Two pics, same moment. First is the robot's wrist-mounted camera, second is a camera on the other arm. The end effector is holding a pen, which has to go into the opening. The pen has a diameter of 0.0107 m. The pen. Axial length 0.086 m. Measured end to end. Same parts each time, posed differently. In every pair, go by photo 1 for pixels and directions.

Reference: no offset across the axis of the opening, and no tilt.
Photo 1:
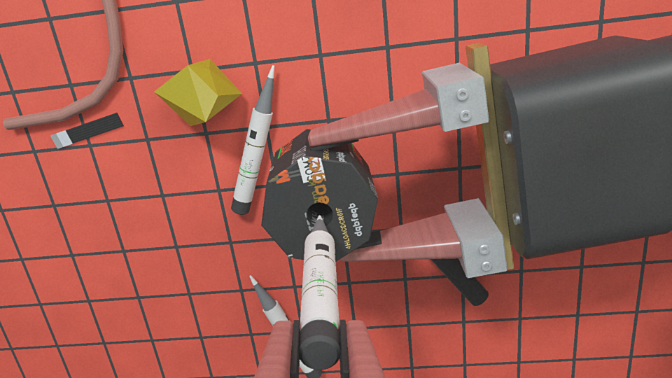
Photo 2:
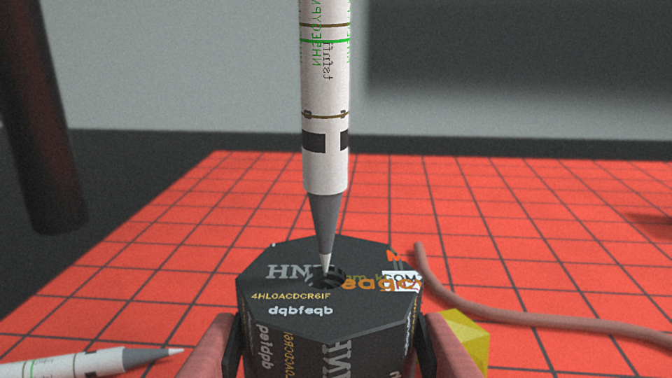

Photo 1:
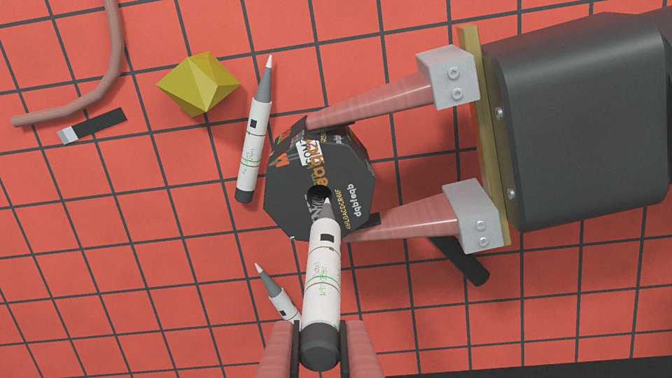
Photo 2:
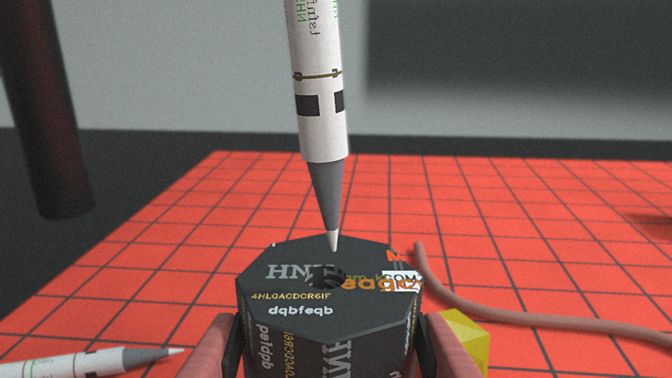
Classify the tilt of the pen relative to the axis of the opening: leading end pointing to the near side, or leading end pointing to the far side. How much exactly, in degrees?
6° to the near side
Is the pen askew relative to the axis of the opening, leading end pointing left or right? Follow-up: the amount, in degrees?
2° right
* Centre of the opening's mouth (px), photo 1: (319, 196)
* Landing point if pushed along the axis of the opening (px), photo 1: (326, 189)
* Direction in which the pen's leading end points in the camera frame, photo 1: [0.02, -0.46, 0.89]
